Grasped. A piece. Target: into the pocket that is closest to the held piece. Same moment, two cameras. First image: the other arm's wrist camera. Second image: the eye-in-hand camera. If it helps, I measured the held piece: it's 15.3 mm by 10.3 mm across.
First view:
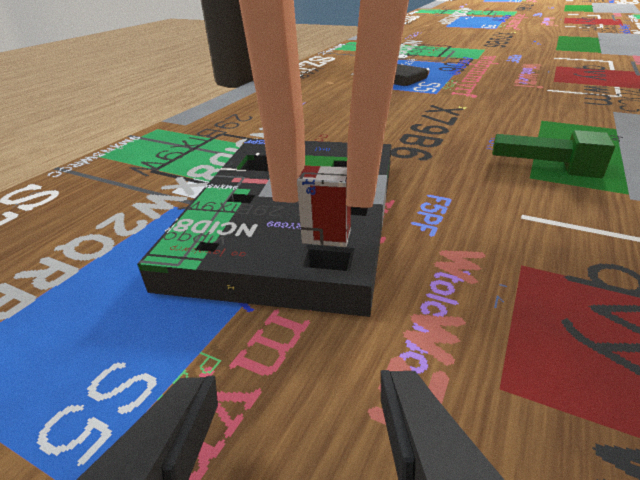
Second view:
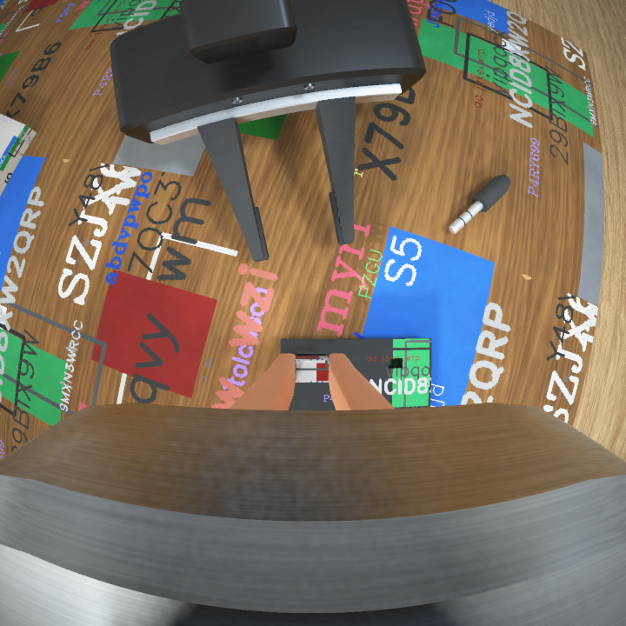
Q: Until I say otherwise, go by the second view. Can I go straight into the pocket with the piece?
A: Yes. It's lined up and straight, so slide it straight in.
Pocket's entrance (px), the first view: [326, 257]
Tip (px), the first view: [326, 237]
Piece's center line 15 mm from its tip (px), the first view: [325, 199]
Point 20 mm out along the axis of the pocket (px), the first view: [325, 209]
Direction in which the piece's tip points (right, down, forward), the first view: [0.03, 0.82, 0.57]
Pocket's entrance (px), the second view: [312, 364]
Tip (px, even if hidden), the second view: [311, 365]
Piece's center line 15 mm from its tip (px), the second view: [312, 368]
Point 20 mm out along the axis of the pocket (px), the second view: [312, 368]
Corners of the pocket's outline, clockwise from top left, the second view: [297, 354], [327, 354], [327, 374], [297, 374]
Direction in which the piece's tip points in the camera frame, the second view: [-0.01, 0.05, 1.00]
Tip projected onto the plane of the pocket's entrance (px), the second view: [311, 364]
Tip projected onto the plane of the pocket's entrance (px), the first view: [327, 257]
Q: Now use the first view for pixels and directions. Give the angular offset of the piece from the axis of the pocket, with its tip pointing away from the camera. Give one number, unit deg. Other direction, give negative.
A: 0
